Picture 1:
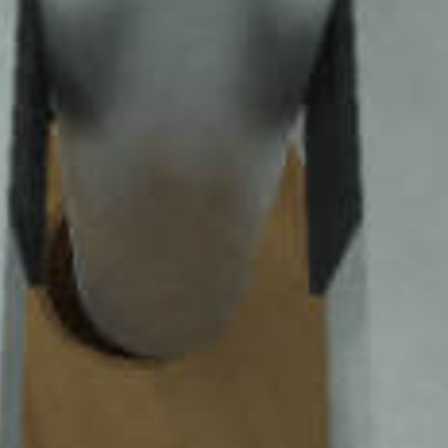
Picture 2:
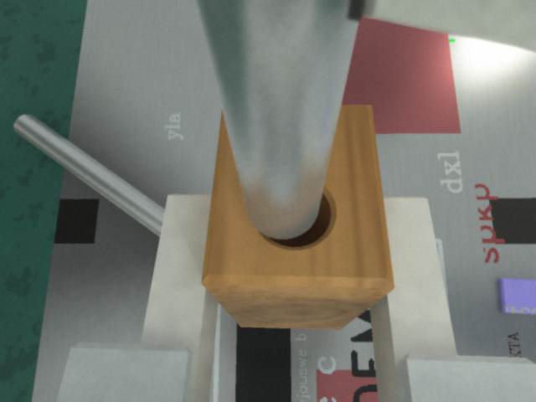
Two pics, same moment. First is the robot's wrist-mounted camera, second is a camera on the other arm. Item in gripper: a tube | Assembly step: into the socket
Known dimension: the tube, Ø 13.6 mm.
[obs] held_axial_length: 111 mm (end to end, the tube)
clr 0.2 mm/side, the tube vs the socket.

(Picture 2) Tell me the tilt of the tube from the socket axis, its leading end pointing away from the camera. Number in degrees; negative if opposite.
0.4

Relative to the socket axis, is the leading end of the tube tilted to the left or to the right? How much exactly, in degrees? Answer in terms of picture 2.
Right, 0.2°

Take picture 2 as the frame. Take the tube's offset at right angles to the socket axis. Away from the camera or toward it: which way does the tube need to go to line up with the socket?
toward

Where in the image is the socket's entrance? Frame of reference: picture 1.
(131, 268)

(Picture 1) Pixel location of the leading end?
(161, 270)

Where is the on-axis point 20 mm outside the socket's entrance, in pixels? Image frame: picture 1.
(131, 202)

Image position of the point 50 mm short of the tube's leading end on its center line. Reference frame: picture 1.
(178, 43)

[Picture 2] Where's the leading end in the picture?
(282, 204)

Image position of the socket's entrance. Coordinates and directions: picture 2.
(294, 210)

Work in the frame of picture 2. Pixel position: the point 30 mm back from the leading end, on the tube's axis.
(280, 87)

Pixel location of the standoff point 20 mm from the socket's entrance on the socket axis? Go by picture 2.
(298, 147)

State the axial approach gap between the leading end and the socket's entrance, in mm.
0 mm

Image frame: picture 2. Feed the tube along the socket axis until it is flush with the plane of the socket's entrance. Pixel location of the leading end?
(282, 205)

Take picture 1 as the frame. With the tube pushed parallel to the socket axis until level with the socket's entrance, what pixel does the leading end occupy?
(161, 271)
